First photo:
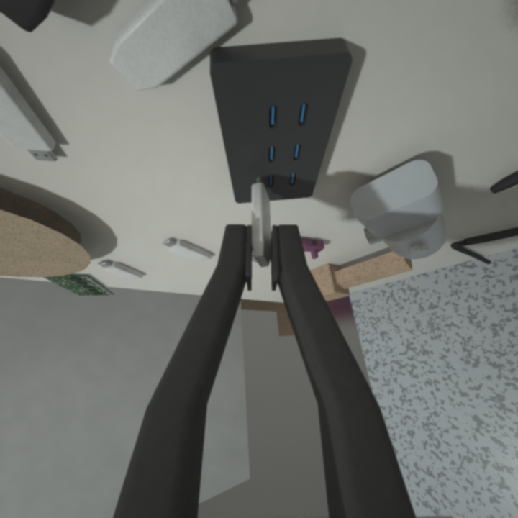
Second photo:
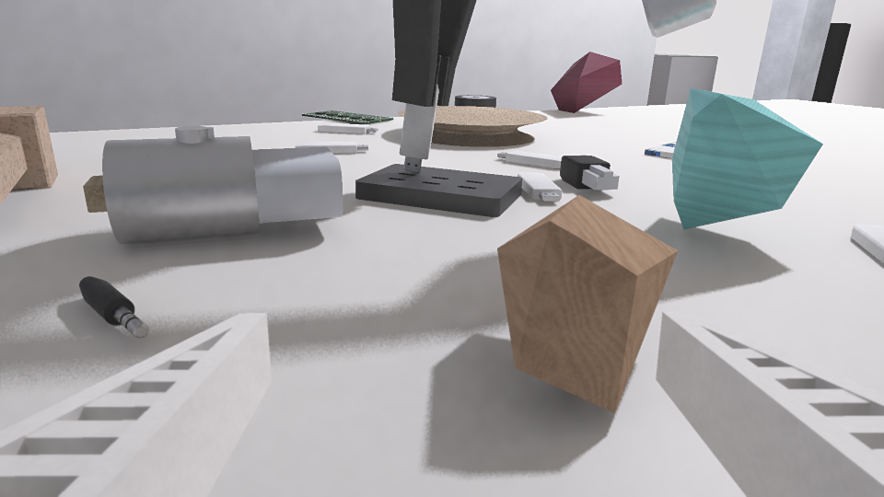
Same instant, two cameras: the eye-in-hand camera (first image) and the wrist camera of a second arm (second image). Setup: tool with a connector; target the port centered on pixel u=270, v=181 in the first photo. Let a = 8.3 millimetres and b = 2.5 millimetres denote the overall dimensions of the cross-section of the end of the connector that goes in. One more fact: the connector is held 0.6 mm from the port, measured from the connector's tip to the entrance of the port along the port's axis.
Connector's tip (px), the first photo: (261, 182)
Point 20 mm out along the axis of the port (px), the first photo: (275, 215)
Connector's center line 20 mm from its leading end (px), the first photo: (261, 214)
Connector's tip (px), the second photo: (411, 171)
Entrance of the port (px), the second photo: (406, 174)
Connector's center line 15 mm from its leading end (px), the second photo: (416, 139)
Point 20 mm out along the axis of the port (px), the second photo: (406, 131)
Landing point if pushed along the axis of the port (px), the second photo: (411, 172)
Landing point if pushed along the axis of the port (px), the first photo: (261, 181)

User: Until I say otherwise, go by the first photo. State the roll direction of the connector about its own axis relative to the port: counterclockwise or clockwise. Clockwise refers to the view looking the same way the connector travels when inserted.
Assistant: Counterclockwise

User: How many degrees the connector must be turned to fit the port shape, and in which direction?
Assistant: 15° clockwise

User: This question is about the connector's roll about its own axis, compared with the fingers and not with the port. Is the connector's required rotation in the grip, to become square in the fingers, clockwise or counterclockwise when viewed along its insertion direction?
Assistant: Clockwise

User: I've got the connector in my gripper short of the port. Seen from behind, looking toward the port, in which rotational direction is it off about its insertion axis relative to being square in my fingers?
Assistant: Counter-clockwise

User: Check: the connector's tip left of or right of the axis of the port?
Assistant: Left

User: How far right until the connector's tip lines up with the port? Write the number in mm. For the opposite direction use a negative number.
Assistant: +5

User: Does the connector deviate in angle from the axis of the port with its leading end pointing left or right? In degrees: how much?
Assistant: 4° right

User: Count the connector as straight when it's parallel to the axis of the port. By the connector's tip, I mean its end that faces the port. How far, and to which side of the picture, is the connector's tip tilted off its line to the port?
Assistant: 4° to the right

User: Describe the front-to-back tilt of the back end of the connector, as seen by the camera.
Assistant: Leaning toward the camera

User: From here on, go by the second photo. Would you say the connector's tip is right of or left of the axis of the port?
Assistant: Right

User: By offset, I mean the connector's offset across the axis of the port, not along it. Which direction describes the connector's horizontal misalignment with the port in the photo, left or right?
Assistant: Right
